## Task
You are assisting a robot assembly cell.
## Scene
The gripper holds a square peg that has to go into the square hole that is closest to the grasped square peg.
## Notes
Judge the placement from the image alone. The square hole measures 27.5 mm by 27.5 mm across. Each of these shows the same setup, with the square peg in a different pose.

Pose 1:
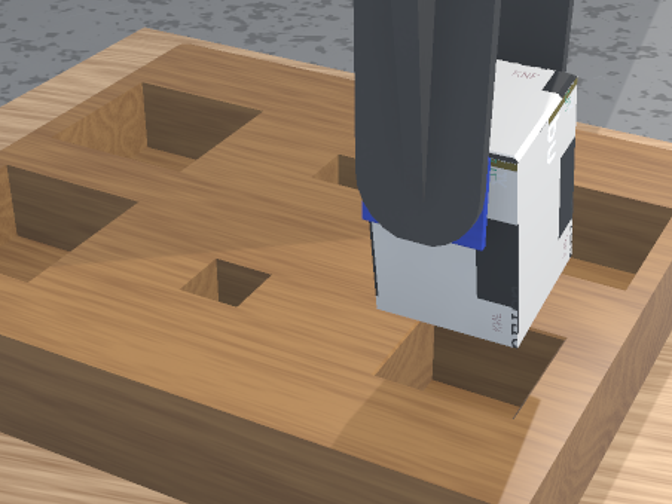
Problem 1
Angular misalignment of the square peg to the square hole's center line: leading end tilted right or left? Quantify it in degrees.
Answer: Right, 4°

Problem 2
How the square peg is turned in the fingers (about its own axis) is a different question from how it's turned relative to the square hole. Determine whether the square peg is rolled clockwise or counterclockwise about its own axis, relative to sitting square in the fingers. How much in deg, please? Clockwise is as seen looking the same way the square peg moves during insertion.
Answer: 0°

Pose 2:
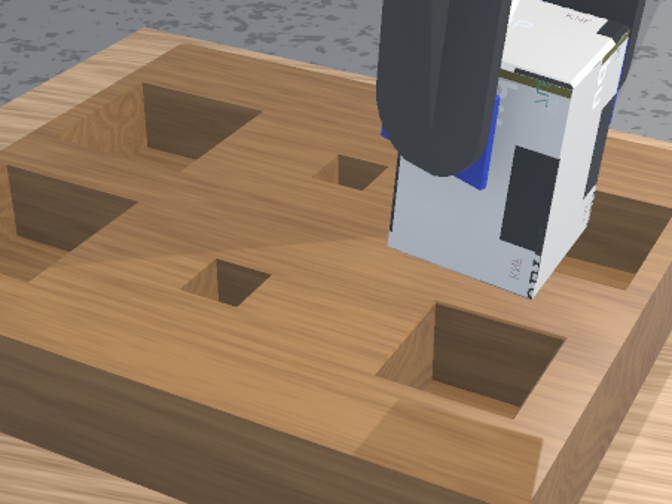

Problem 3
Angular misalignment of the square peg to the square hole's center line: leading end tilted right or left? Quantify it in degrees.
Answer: Left, 5°

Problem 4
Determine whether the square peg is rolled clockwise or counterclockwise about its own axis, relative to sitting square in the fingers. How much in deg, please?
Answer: Counterclockwise, 16°

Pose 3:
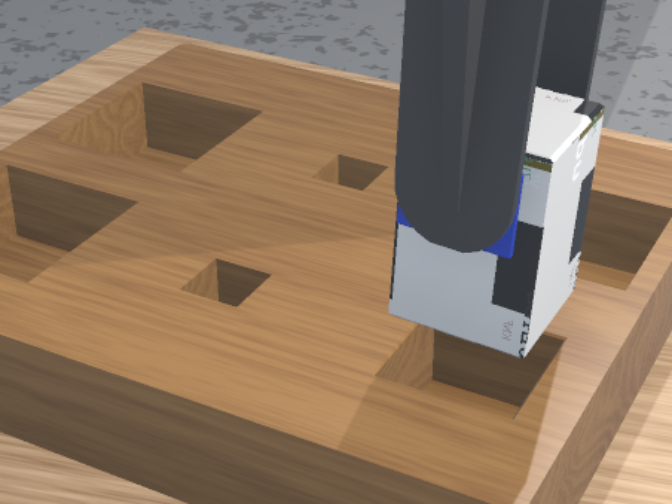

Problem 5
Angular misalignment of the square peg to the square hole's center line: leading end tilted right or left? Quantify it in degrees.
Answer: Left, 3°

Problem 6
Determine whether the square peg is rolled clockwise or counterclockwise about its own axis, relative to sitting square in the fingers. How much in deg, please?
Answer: 0°

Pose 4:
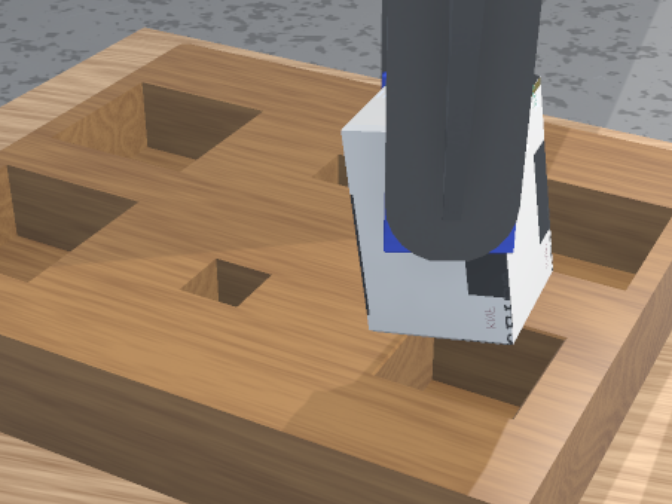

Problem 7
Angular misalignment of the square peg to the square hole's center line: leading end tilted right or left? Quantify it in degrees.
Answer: Right, 8°

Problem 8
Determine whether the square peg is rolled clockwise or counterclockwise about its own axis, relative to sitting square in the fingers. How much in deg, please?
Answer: Clockwise, 22°

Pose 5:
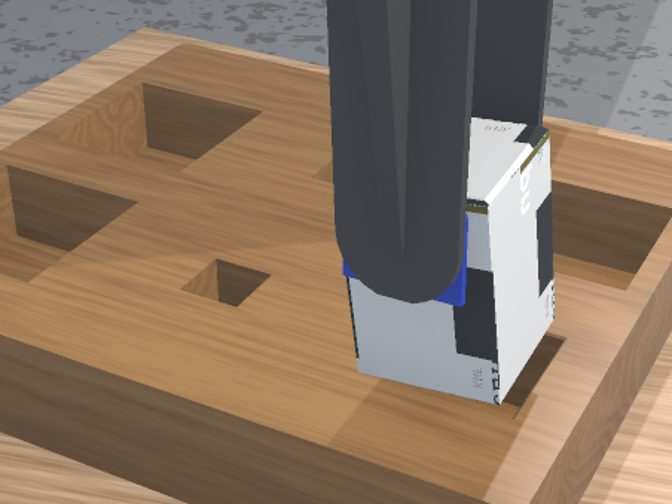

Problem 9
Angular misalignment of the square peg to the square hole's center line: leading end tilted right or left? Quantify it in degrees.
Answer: Right, 6°

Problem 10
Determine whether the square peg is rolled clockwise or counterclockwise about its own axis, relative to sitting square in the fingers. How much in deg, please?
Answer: 0°

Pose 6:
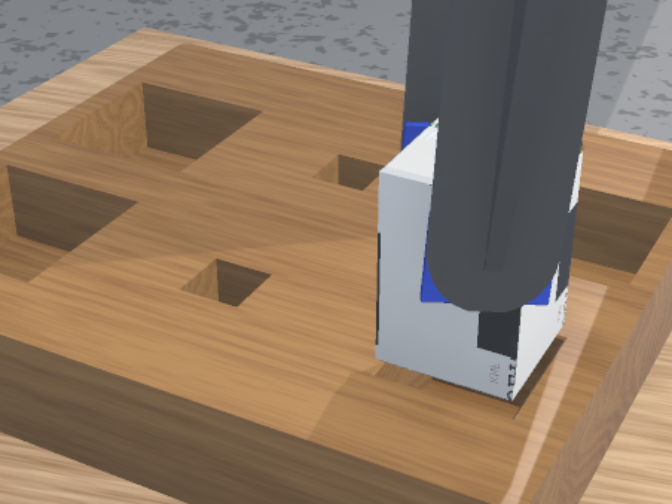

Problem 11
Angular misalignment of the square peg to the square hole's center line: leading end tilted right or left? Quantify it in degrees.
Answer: 0°

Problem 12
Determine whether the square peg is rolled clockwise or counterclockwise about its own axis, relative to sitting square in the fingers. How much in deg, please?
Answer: Clockwise, 32°

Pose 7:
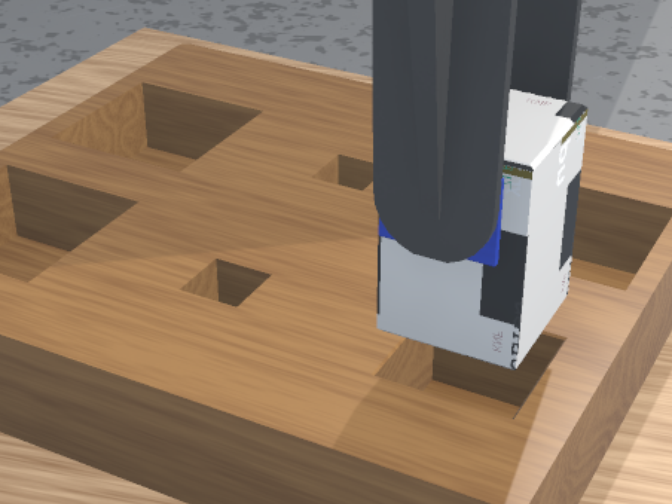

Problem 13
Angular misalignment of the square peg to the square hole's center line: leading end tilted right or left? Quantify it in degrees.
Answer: 0°

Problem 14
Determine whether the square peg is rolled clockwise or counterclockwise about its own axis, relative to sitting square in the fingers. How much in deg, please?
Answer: 0°

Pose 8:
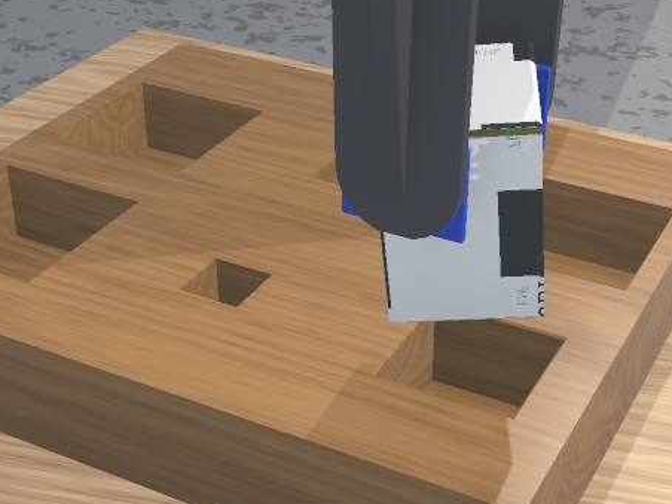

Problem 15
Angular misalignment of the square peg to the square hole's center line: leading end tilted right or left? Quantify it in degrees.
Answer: Right, 5°

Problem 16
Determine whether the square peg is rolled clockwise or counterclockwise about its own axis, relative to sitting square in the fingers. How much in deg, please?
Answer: Counterclockwise, 24°
